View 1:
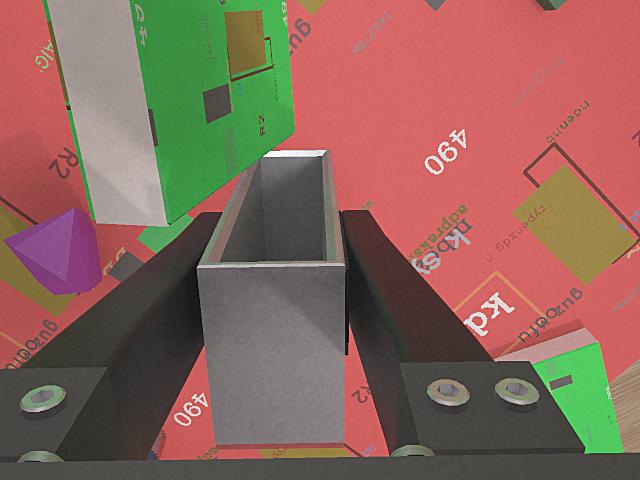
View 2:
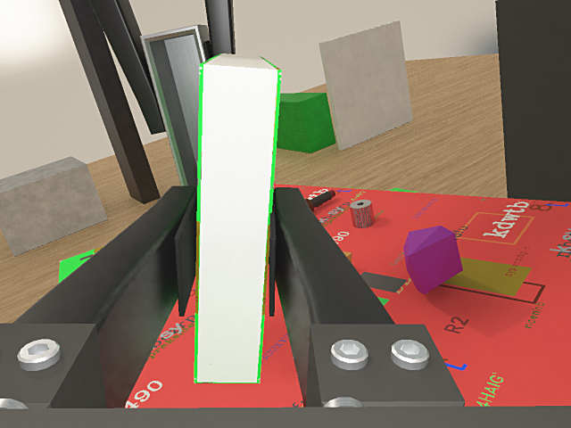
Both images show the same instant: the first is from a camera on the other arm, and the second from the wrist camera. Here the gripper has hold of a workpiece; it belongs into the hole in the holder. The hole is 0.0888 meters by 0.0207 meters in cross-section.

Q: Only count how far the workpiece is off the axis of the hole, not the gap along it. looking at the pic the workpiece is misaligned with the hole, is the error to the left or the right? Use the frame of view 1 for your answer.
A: to the left

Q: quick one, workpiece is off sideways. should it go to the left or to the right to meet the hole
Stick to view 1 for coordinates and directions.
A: to the right

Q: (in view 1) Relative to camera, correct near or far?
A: Near

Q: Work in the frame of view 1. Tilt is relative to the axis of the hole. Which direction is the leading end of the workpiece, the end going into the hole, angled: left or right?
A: right
